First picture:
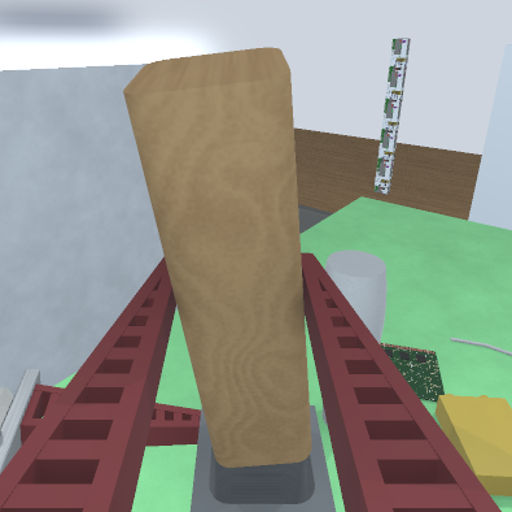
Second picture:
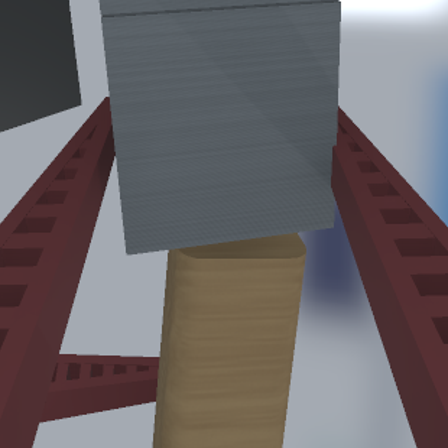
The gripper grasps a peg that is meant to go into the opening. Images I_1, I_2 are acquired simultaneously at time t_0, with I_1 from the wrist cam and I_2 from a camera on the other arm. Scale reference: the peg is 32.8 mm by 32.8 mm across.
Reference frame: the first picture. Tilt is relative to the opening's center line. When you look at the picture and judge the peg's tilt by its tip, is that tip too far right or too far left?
The tip is too far right.

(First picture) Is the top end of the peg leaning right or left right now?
Left

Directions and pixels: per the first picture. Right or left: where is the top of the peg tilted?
left

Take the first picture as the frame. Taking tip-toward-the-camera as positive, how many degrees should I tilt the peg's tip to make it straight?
9 degrees

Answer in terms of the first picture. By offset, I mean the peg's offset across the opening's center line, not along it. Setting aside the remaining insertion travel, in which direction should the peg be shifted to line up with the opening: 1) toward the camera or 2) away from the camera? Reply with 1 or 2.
1

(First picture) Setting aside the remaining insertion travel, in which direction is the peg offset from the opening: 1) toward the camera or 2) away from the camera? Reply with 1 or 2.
2
